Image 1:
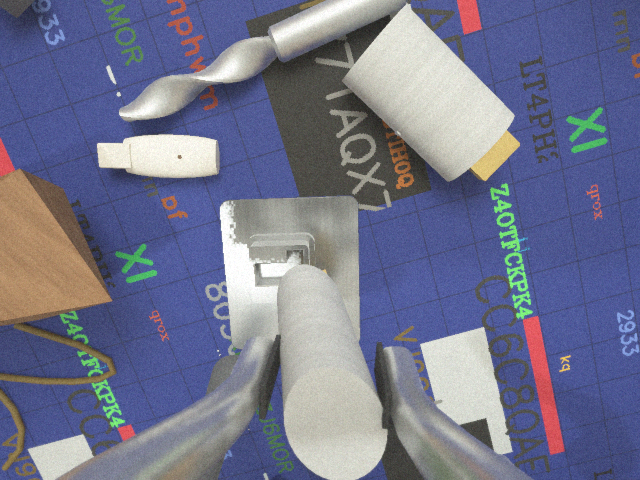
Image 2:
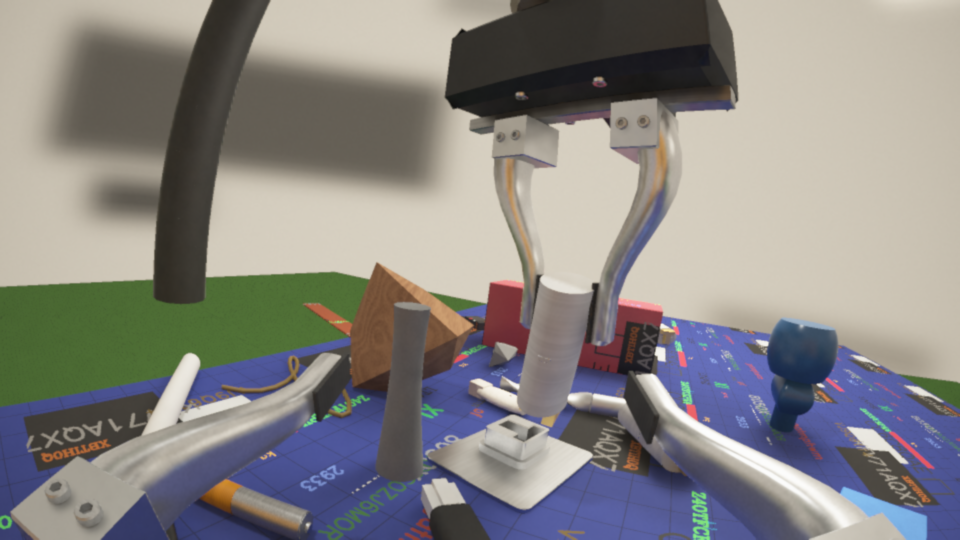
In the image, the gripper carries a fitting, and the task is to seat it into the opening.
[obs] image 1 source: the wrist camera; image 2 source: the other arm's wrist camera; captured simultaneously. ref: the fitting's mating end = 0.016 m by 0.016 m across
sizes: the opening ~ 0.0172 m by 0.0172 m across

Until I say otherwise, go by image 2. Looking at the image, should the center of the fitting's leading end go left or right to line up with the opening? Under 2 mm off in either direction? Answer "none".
left
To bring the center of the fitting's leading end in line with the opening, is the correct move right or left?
left
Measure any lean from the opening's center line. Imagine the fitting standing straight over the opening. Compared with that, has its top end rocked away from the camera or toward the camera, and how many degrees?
Toward the camera, 9.8 degrees.
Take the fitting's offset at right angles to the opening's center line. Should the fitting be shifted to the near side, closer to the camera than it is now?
No
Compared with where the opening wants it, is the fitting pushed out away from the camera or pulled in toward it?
Pulled in
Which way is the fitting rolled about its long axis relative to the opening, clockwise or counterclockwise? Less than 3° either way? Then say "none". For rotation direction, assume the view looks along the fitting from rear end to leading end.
counterclockwise
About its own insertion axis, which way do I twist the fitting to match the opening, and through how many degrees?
Clockwise, through 15.7 degrees.
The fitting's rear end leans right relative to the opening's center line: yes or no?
yes
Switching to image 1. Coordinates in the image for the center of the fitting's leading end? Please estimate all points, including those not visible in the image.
(309, 297)
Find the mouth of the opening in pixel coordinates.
(279, 274)
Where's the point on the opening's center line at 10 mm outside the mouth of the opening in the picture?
(276, 283)
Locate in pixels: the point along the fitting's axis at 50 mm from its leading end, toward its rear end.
(332, 404)
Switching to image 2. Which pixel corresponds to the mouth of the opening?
(518, 428)
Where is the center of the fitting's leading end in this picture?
(539, 412)
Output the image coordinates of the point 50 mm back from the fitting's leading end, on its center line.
(565, 298)
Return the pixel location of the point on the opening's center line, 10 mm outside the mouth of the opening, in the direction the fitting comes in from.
(521, 408)
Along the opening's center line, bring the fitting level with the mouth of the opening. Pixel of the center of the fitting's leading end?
(533, 439)
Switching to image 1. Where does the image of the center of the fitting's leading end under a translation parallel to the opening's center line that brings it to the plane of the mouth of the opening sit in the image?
(310, 284)
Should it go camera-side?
Yes.
